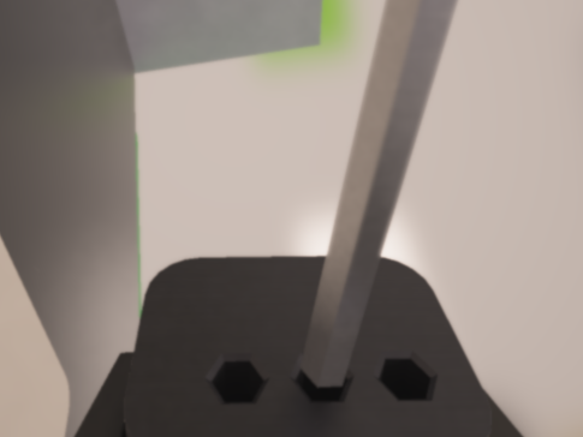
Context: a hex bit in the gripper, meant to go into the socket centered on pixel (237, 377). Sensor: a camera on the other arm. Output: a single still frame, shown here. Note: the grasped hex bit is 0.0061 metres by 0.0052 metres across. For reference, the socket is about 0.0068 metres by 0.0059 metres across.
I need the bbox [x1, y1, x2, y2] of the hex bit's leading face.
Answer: [300, 349, 346, 388]

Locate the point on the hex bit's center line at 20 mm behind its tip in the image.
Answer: [356, 245]

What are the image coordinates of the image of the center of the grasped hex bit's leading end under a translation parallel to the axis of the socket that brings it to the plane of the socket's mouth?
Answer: [322, 381]

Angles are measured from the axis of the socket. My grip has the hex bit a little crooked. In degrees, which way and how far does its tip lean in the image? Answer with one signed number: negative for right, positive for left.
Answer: 6°

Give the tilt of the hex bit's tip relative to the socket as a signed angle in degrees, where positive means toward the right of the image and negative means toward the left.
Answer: -6°

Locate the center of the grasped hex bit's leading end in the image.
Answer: [323, 368]

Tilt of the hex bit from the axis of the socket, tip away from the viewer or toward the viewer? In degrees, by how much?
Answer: 1° away

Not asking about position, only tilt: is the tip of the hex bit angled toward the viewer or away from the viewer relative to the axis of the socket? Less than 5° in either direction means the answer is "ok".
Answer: ok

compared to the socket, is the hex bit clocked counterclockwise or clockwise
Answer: counterclockwise

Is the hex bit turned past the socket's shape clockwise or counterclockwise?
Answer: counterclockwise

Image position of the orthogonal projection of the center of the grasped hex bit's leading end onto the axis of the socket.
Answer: [237, 363]

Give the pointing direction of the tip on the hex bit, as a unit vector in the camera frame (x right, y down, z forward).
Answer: [-0.09, 0.88, 0.46]
